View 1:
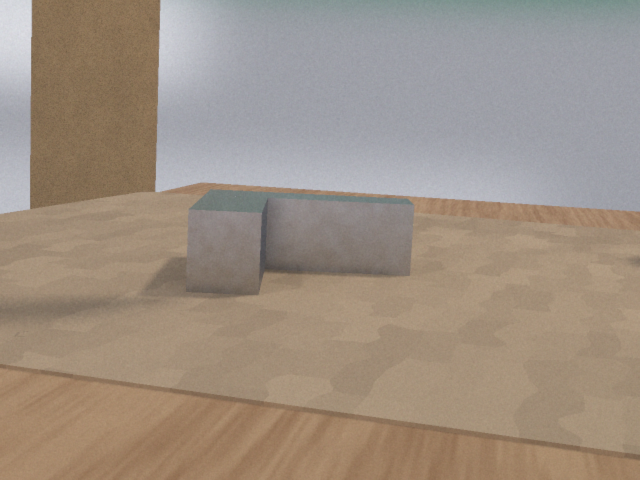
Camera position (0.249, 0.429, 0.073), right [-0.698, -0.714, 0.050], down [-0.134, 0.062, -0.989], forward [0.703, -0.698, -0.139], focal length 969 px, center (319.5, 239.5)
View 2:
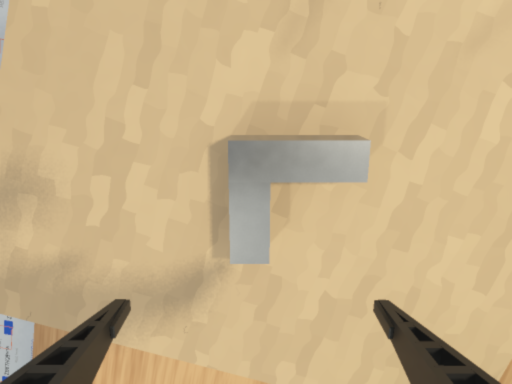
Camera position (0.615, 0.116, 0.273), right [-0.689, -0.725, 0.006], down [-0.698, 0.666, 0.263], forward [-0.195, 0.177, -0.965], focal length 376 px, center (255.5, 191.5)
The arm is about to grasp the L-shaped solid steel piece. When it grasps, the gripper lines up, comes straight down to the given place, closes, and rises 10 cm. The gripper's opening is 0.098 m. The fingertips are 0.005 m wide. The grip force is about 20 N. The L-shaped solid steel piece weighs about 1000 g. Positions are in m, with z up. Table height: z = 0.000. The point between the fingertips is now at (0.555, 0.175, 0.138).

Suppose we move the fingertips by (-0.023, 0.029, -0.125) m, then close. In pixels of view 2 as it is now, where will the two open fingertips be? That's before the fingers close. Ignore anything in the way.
(180, 255) and (310, 256)

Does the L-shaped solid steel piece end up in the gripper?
No.

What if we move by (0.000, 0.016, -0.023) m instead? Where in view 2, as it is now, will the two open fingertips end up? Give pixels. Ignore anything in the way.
(124, 297) and (332, 298)

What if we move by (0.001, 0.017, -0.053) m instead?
(139, 269) and (318, 269)

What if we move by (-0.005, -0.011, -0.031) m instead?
(174, 261) and (378, 262)

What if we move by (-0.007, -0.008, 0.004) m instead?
(155, 309) and (403, 310)
